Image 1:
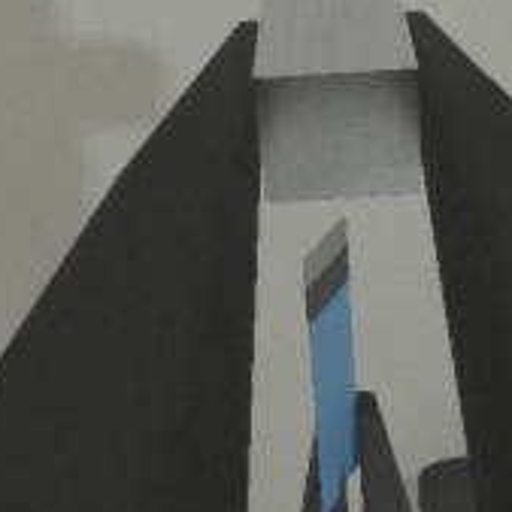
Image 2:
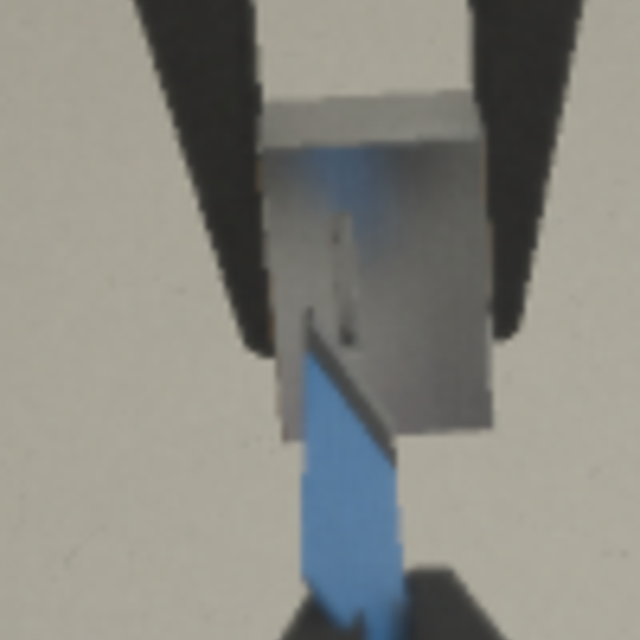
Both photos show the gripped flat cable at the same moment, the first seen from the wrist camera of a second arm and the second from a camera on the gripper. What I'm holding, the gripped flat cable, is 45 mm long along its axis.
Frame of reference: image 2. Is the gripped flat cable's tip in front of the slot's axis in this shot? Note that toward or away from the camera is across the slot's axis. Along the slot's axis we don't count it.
No
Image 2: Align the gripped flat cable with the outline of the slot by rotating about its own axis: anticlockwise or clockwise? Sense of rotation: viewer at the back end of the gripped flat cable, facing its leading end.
Clockwise
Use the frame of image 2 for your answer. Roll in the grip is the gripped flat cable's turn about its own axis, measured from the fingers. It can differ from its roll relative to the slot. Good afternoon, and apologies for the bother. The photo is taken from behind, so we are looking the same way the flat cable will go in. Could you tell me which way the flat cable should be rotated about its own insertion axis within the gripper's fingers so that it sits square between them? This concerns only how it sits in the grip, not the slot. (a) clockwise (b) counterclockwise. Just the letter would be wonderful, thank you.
a
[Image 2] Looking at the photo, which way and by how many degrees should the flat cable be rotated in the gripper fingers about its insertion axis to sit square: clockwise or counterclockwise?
clockwise, 31°
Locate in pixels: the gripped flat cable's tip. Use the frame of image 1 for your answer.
(324, 238)
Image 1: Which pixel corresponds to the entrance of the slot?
(317, 150)
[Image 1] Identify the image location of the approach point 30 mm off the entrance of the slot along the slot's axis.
(331, 341)
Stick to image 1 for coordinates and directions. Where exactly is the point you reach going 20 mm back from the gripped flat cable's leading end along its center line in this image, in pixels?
(333, 358)
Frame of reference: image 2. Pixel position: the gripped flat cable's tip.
(349, 365)
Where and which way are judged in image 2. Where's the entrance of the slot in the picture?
(344, 284)
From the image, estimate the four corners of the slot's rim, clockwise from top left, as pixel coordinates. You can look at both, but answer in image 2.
(332, 216), (348, 215), (357, 350), (341, 351)
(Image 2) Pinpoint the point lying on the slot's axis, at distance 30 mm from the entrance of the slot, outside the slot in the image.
(349, 425)
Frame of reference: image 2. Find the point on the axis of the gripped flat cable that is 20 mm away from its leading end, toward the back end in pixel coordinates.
(352, 471)
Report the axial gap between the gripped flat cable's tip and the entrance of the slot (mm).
14.3
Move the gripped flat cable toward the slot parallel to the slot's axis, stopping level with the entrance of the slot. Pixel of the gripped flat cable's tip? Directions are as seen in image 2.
(347, 303)
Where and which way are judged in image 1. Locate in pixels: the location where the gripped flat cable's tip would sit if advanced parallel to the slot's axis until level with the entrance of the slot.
(318, 143)
